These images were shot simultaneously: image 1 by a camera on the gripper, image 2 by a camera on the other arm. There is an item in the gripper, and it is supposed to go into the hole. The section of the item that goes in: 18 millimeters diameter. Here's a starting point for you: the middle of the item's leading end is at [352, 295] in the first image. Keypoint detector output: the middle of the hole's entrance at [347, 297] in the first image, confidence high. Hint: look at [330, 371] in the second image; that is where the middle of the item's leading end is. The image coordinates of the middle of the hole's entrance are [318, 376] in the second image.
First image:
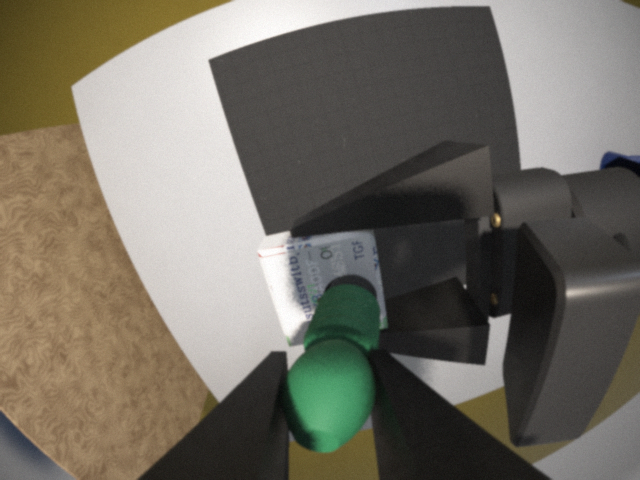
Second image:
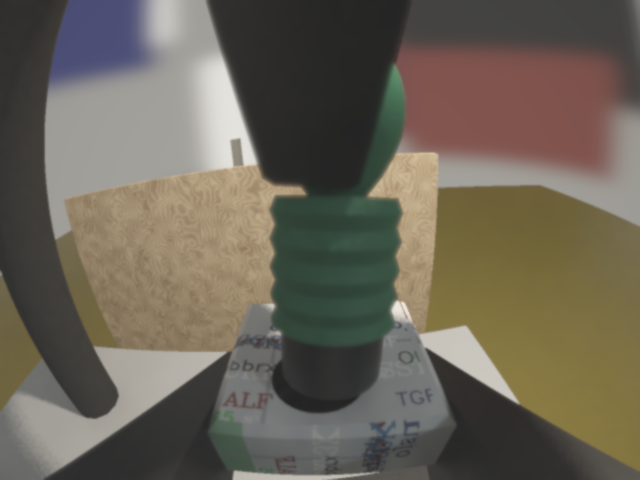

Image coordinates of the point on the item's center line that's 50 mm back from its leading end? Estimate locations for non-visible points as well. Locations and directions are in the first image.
[326, 403]
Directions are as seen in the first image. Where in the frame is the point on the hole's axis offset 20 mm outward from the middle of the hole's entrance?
[353, 328]
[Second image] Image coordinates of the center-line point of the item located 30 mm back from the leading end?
[336, 207]
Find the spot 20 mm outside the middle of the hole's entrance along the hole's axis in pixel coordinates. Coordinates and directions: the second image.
[317, 290]
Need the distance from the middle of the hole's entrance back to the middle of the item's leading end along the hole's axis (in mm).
3.2 mm
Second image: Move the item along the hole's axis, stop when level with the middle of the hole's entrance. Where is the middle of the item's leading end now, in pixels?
[330, 382]
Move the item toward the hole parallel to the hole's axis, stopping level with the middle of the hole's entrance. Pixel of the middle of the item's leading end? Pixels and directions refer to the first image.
[351, 291]
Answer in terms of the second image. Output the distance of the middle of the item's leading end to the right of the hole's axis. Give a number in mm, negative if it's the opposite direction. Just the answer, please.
2.3
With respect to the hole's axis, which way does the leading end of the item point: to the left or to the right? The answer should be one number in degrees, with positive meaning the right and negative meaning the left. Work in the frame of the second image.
-1
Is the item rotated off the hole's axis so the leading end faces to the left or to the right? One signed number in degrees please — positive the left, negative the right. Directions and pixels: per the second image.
1
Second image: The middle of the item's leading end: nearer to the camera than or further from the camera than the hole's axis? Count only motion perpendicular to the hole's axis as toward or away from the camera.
Nearer
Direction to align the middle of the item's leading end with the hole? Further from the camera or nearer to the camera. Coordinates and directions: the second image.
Further
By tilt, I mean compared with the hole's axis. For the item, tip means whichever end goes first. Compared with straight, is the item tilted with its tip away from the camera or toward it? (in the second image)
It's tilted with its tip toward the camera.
